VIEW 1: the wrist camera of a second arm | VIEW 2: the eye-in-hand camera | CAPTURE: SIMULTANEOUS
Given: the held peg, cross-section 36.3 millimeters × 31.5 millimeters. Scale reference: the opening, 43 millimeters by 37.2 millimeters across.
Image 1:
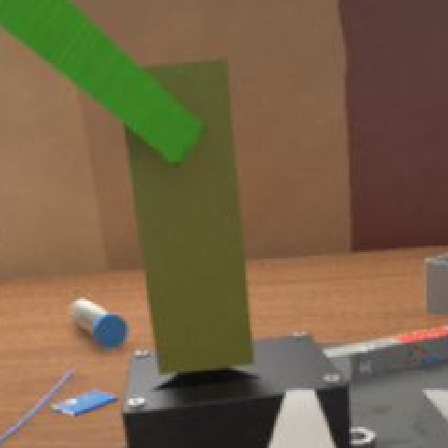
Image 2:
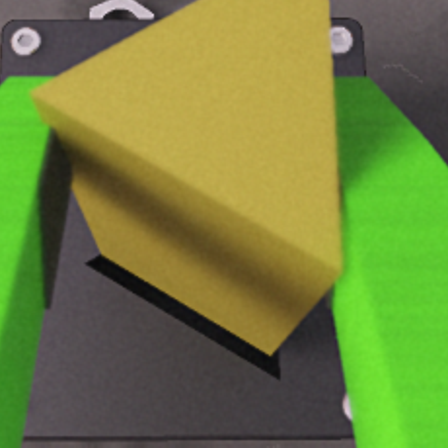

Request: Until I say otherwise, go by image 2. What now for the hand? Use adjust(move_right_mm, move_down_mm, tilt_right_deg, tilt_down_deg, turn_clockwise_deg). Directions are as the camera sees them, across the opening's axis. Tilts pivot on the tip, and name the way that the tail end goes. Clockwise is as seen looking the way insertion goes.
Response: adjust(0.1, 0.8, 0, 0, 0)
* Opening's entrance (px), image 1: x=204, y=374
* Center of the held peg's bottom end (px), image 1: x=205, y=361
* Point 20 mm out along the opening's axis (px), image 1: x=199, y=325
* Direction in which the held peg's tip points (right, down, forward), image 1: [0.10, 0.94, 0.34]
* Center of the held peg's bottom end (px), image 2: x=212, y=254
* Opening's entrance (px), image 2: x=212, y=263
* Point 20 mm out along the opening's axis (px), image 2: x=214, y=245
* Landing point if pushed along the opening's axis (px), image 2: x=211, y=258
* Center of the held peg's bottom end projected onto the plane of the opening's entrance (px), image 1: x=206, y=374
